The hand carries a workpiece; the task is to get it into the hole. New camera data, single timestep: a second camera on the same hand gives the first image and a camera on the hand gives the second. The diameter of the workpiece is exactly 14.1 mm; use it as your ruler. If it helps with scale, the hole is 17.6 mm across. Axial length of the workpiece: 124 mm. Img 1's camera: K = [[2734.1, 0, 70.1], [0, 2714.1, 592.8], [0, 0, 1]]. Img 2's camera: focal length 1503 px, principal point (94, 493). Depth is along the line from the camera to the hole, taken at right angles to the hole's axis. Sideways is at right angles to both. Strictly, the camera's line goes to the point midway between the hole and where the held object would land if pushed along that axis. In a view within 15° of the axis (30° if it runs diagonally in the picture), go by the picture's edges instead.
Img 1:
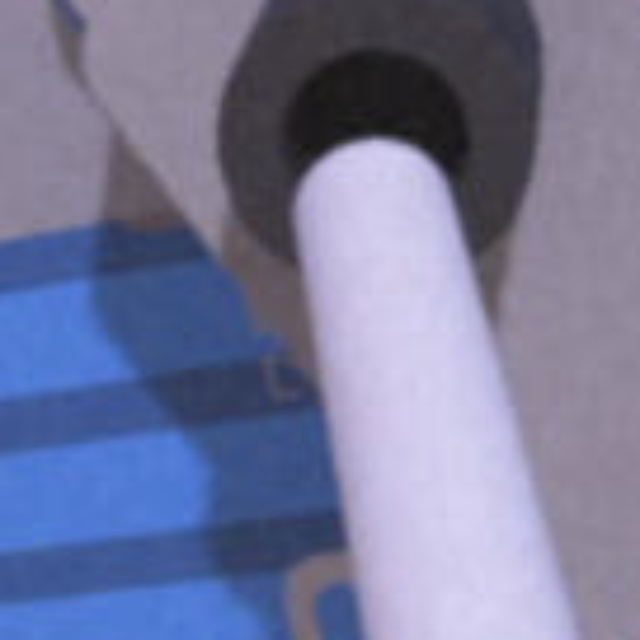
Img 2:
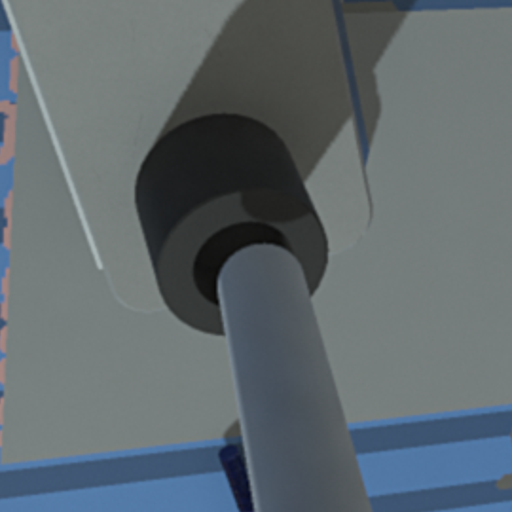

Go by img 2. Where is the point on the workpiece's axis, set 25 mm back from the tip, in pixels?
(276, 353)
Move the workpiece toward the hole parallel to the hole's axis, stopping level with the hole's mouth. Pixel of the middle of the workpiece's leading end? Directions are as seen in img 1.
(382, 177)
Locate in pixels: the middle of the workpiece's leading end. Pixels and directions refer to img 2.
(261, 284)
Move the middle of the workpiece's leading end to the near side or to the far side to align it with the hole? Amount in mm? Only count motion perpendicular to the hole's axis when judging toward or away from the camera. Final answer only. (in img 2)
3.1 mm to the far side
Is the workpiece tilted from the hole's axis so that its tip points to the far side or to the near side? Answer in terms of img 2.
Far side
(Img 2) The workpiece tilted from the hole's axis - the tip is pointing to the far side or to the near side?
Far side
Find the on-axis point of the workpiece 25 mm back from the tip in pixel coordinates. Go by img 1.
(401, 338)
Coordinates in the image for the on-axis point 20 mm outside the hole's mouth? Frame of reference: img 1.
(356, 206)
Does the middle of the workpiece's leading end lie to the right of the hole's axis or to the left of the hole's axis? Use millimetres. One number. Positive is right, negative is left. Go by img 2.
1.7
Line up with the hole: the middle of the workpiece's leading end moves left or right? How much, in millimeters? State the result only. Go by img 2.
1.7 mm left
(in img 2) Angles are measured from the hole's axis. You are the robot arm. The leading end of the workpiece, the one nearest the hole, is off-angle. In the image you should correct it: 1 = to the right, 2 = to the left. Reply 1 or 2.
2
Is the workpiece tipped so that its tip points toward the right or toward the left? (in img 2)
Its tip points toward the right.
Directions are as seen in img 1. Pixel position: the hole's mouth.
(374, 141)
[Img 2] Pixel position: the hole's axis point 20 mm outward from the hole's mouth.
(268, 333)
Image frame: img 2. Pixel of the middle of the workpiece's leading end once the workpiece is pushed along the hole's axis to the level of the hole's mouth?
(247, 248)
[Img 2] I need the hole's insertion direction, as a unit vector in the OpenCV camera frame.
[-0.13, -0.66, 0.74]
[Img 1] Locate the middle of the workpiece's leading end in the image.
(372, 213)
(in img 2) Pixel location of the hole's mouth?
(243, 266)
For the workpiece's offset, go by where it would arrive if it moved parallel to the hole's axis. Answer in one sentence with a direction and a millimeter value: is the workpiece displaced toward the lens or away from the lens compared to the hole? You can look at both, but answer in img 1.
It is displaced 3.2 mm away from the lens.
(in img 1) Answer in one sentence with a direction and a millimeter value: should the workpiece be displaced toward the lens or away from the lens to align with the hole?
It should be displaced 3.2 mm toward the lens.
